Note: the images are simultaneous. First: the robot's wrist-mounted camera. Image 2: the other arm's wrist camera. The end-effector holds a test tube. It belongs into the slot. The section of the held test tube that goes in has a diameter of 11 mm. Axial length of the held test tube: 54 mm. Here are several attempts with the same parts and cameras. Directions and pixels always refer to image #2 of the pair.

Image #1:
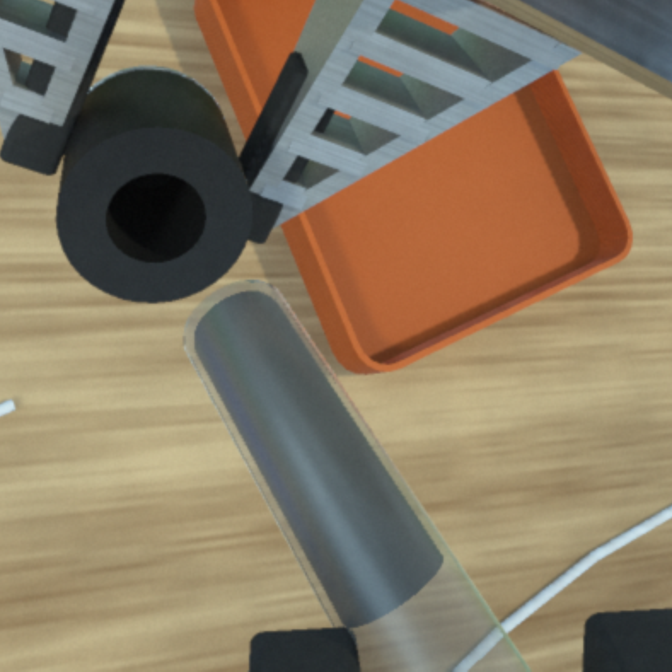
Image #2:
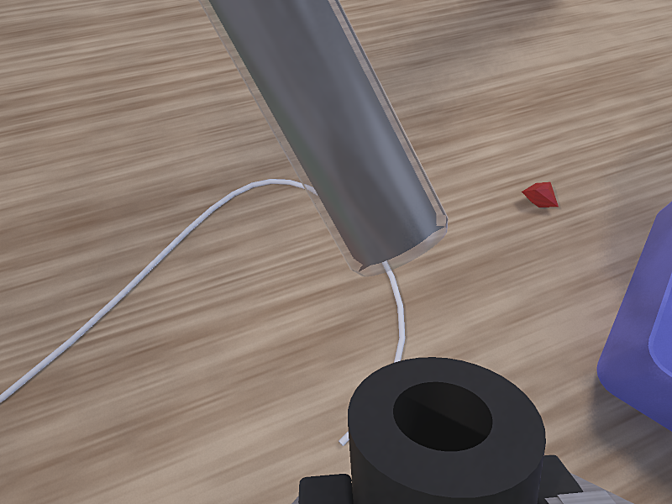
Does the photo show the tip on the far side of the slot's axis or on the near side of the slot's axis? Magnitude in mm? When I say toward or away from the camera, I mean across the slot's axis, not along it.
Near side, 4.2 mm

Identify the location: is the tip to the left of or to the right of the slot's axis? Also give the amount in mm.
Left, 4.6 mm

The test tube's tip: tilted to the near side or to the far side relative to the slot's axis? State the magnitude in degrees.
Near side, 3°

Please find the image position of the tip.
(401, 250)

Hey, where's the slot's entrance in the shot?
(441, 413)

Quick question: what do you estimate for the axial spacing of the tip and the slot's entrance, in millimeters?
23.9 mm

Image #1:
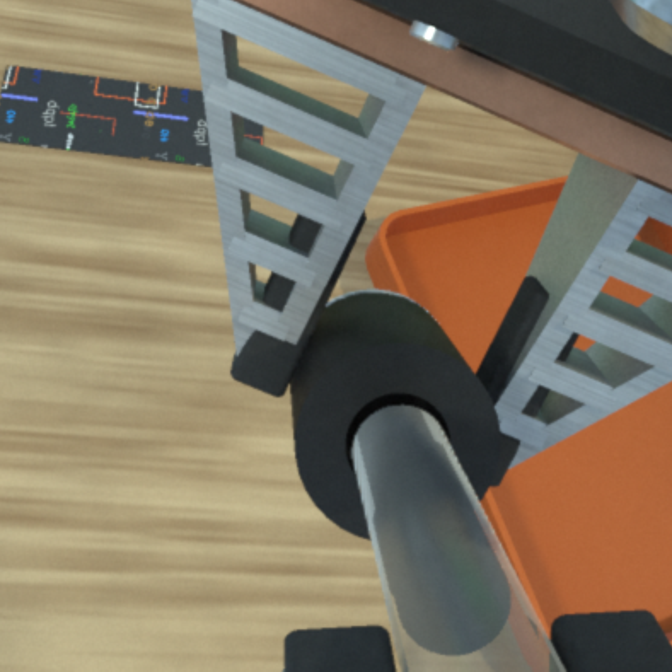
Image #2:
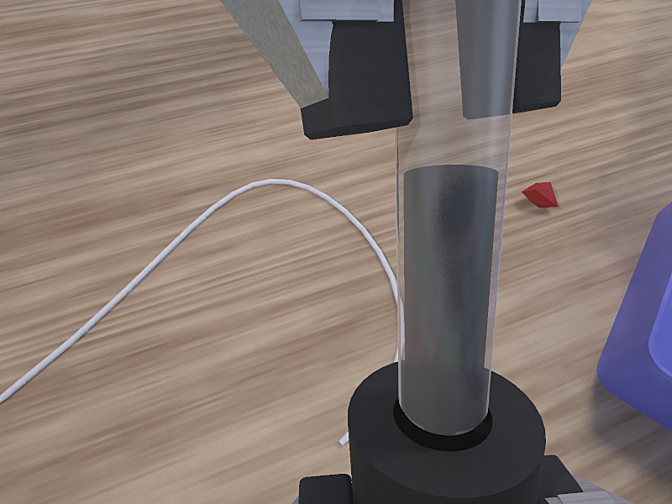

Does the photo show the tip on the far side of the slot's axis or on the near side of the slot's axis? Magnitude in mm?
0.0 mm

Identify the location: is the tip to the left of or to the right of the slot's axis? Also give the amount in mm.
Right, 0.1 mm

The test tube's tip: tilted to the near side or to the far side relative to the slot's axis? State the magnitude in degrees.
0°

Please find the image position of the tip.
(442, 405)

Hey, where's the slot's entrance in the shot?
(441, 413)

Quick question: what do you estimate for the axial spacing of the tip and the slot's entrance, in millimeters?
1.1 mm

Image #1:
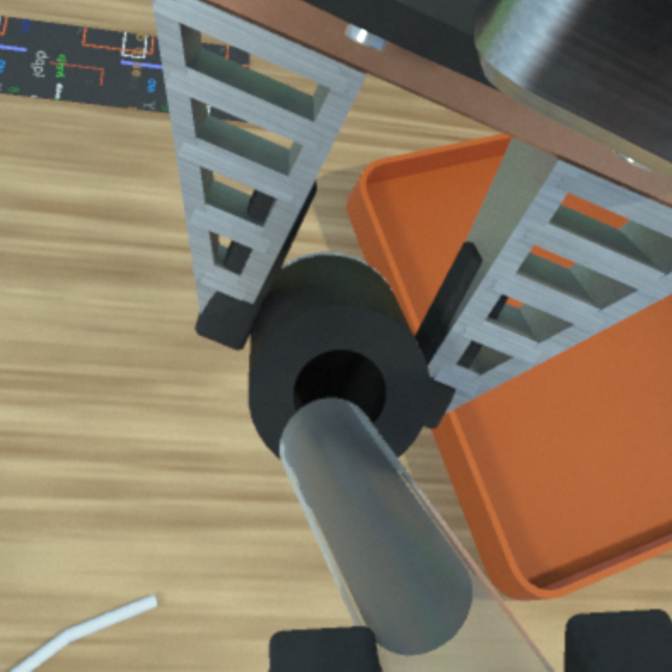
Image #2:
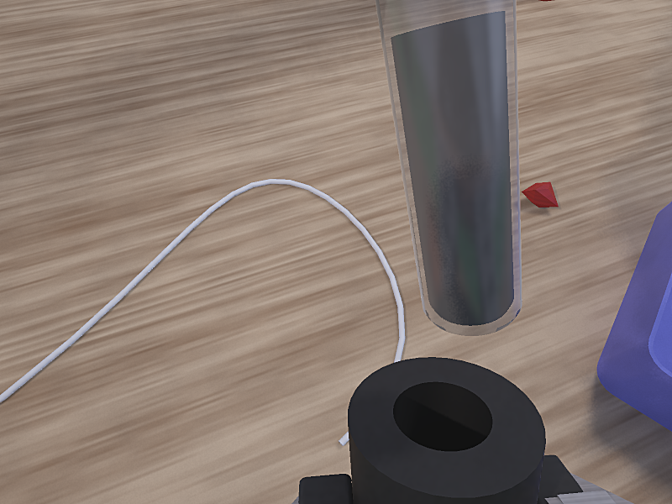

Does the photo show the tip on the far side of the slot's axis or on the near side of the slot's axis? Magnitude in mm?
Far side, 1.2 mm

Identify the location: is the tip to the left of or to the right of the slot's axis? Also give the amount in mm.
Right, 2.9 mm

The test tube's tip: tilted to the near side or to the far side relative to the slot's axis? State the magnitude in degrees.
Far side, 9°

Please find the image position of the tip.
(471, 307)

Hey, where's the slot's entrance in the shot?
(441, 413)

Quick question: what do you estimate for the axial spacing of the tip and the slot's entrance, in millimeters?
14.8 mm

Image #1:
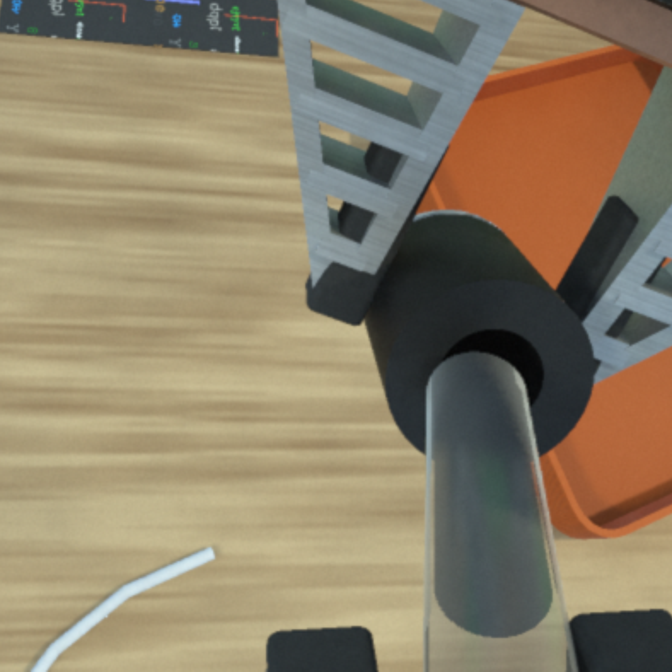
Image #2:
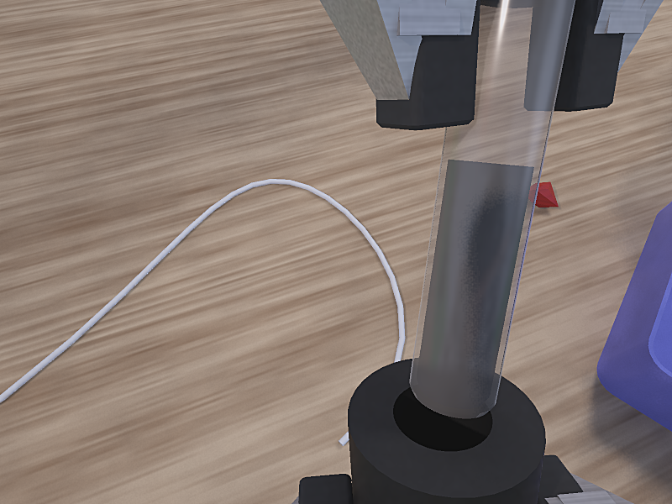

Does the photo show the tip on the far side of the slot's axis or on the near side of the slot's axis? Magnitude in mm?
Far side, 1.9 mm

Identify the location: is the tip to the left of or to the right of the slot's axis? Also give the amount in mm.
Right, 1.1 mm

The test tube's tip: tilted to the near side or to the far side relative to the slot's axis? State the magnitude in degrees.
Near side, 10°

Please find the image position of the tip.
(450, 395)

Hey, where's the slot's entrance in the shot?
(441, 413)

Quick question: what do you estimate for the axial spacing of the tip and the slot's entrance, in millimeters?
1.4 mm

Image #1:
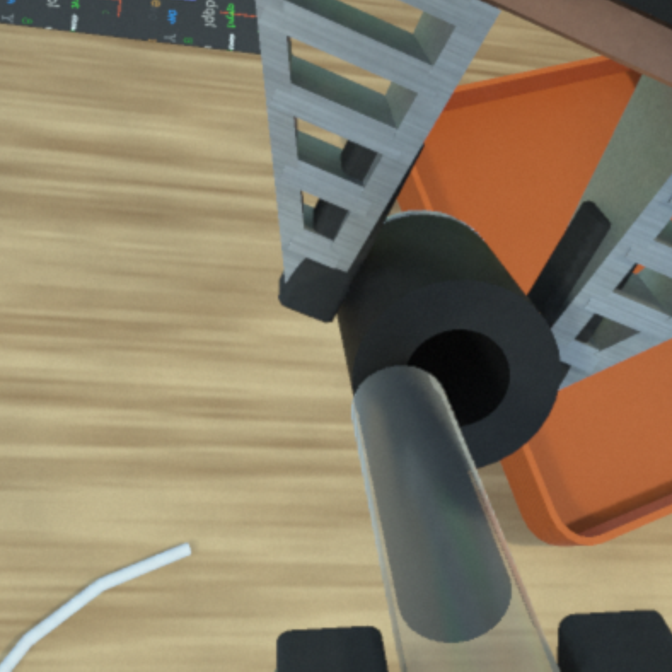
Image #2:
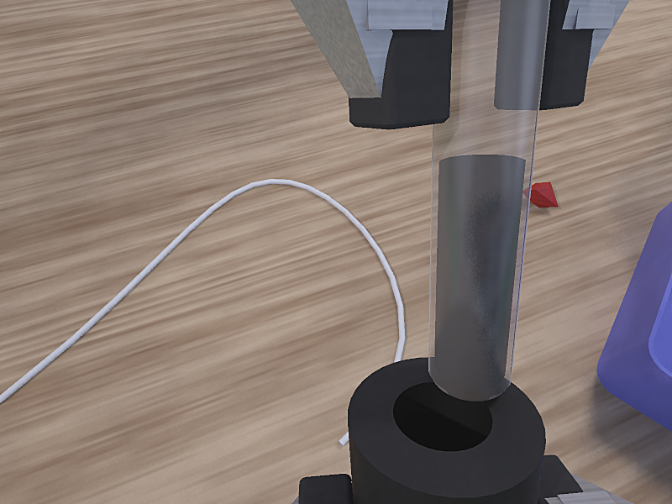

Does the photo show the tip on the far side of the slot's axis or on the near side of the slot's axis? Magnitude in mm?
Far side, 6.6 mm

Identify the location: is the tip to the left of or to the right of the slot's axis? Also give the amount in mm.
Right, 3.2 mm

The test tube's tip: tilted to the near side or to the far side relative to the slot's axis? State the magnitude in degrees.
0°

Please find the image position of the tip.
(468, 376)

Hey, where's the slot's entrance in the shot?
(441, 413)

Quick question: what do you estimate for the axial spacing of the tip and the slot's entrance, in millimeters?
1.1 mm

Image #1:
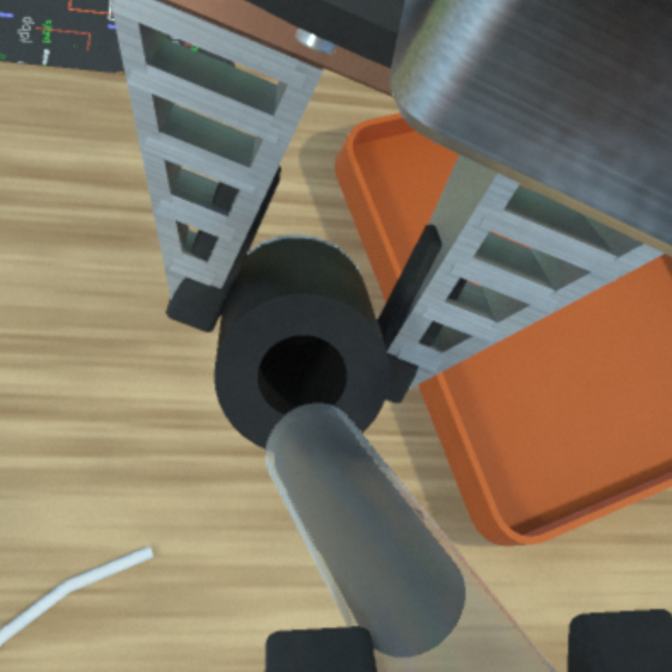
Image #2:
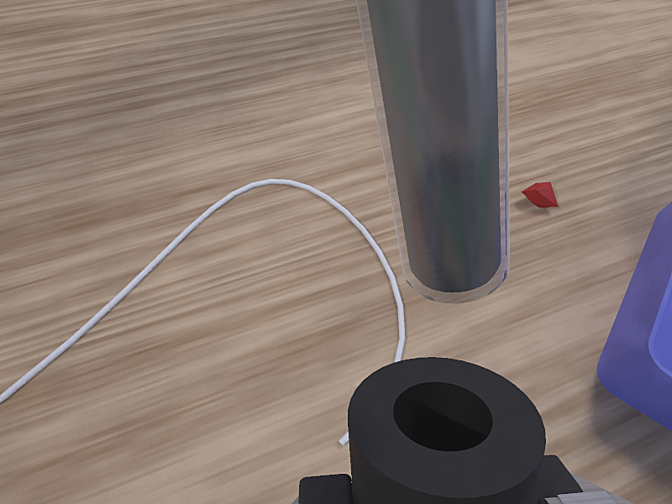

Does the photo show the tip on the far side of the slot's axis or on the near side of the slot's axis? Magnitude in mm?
Near side, 1.1 mm

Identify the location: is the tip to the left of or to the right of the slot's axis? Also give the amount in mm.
Right, 1.0 mm

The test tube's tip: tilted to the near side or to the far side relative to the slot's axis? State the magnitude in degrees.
Far side, 13°

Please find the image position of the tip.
(455, 273)

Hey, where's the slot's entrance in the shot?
(441, 413)

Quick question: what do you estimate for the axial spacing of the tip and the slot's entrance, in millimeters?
20.2 mm
